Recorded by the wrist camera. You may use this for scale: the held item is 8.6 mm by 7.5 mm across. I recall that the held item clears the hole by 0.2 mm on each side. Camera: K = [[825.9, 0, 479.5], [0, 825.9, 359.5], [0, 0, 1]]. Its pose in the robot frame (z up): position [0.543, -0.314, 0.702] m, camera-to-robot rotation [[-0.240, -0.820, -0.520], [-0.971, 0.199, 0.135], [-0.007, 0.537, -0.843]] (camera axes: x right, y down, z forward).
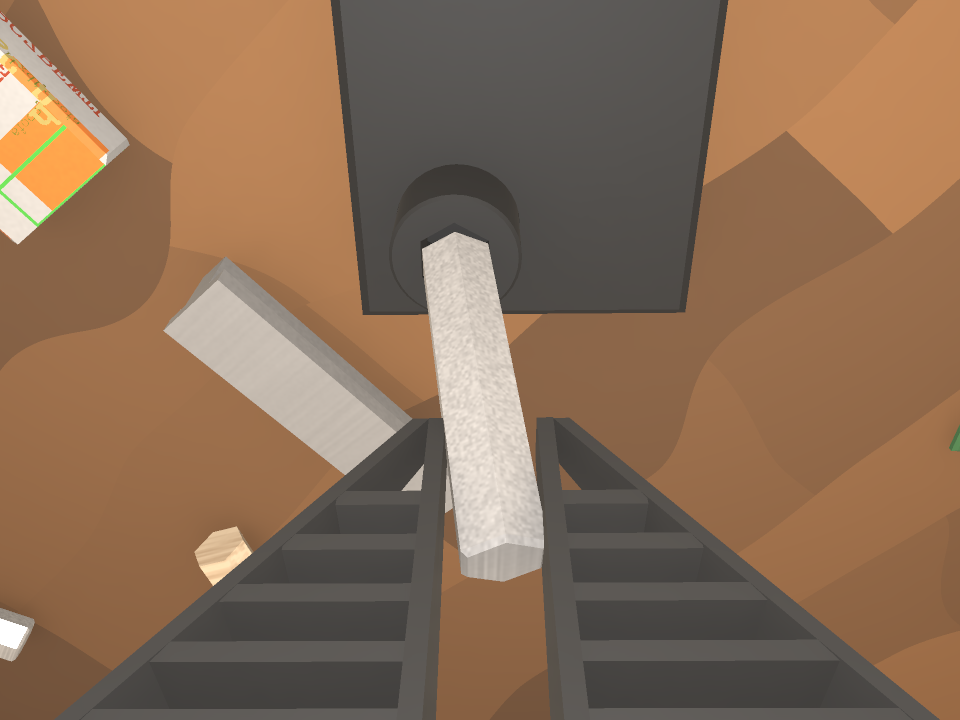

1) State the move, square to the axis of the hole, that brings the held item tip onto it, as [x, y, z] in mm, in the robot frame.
[-0.9, 0.2, 0.0]

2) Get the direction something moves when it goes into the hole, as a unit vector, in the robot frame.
[0.00, 0.00, -1.00]

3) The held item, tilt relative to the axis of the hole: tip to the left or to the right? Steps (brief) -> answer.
Tip at [454, 257]
30 mm back along its center line: [491, 481]
If it were straight, that would be at [443, 411]
The difference has a component of 55.4 px to the right
At about 11.35 px/mm, that's 55.4 / 11.35 = 4.9 mm
Its tail end leans asin(4.9 / 30) = 9° that way, so its tip points to the left
Final answer: Left

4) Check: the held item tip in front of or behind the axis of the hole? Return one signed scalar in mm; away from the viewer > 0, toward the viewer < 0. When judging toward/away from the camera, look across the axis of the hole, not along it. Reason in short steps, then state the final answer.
Tip at [454, 257], hole at [455, 259]
Gap along the axis ≈ 1.3 mm
Pushed straight in, it lands at [455, 252]
Its miss has a component of 6.9 px toward the viewer
Scale that way ≈ 7.82 px/mm
Offset = 6.9 / 7.82 = 0.9 mm
Final answer: -0.9

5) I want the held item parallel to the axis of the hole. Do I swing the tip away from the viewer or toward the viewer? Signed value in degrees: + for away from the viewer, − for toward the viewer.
17

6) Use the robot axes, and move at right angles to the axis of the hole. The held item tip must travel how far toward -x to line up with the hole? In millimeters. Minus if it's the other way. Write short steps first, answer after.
Move to the right ≈ 0.1 mm, along [-0.32, -0.95, 0.00]
Move away from the viewer ≈ 0.9 mm, along [-0.95, 0.32, 0.00]
x: 0.1 × -0.32 + 0.9 × -0.95 = -0.9 mm
Final answer: 0.9

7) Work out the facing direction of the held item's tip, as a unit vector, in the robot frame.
[0.33, 0.06, -0.94]
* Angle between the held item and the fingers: 16 deg
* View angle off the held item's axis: 44 deg
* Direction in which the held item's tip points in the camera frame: [-0.13, -0.76, 0.63]
